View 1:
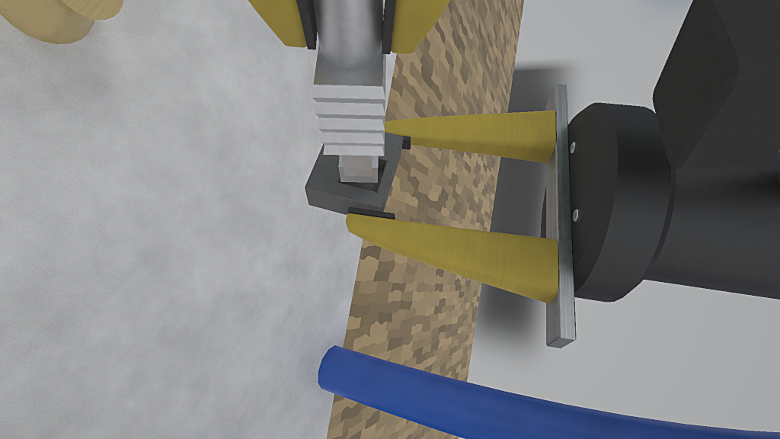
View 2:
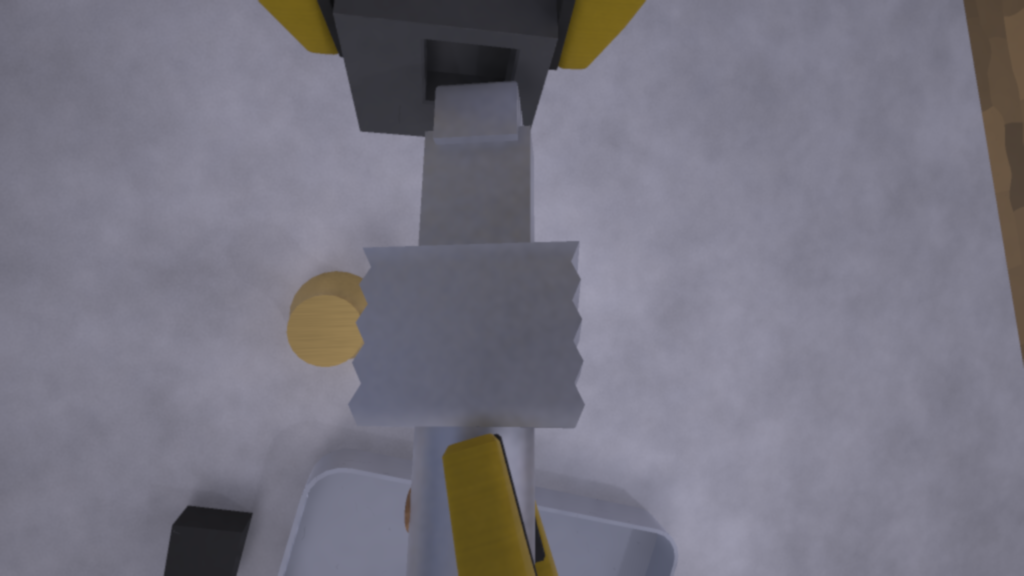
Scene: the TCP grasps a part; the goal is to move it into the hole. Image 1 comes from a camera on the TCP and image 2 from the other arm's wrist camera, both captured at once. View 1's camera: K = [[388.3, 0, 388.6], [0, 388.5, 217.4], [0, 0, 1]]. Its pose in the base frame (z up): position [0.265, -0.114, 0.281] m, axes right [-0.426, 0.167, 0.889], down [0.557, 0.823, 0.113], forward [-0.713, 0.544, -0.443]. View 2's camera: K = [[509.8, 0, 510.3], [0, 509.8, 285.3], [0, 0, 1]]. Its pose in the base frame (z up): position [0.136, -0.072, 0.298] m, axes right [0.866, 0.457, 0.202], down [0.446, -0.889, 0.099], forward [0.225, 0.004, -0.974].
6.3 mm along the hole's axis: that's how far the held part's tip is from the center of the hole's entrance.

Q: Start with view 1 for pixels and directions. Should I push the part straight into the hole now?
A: Not yet. Swing the part's tail end 2° to the right, pivoting on its tip. Twist it 14° clockwise, as seen from its tail end. Shift the part 1.3 mm to the right and 2.9 mm away from the viewer. Then guide it straight in.
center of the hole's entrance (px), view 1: (363, 170)
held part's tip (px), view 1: (360, 168)
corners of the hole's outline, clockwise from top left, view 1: (350, 150), (386, 160), (376, 191), (338, 181)
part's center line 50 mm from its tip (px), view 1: (353, 77)
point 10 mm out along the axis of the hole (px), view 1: (363, 157)
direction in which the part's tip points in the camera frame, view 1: [-0.03, 0.46, 0.88]
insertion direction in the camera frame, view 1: [-0.06, 0.45, 0.89]
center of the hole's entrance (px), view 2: (468, 78)
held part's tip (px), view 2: (482, 107)
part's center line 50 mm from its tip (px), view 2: (476, 352)
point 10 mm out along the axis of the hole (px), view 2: (466, 119)
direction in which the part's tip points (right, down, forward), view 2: [0.01, -0.96, 0.28]
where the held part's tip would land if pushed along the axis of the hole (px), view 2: (483, 81)
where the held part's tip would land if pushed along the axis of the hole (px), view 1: (360, 176)
